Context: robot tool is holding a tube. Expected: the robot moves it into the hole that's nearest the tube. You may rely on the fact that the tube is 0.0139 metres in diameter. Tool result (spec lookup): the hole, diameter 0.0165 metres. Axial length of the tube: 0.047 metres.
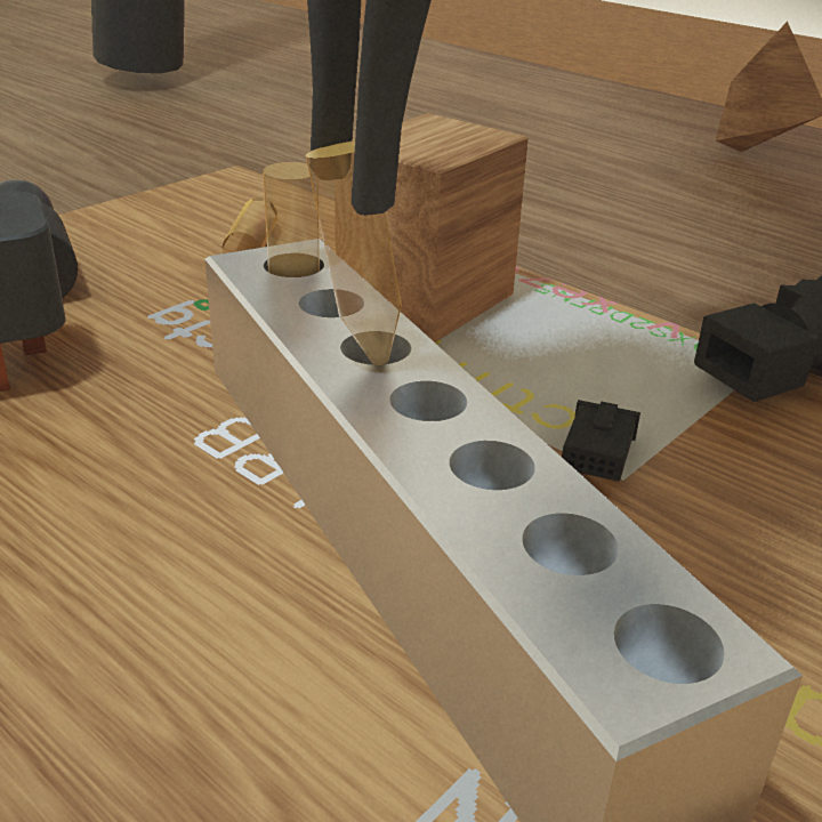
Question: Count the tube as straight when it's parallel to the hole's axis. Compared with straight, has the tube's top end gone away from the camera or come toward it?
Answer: Away
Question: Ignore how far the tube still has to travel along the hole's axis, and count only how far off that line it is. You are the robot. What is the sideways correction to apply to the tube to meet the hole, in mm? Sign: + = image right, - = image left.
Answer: -1.1 mm
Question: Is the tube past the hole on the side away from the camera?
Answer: No
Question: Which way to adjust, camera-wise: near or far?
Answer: Far.
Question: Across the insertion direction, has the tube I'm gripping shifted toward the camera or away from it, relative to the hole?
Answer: It has shifted toward the camera.
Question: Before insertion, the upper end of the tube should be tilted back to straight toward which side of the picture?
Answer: Right
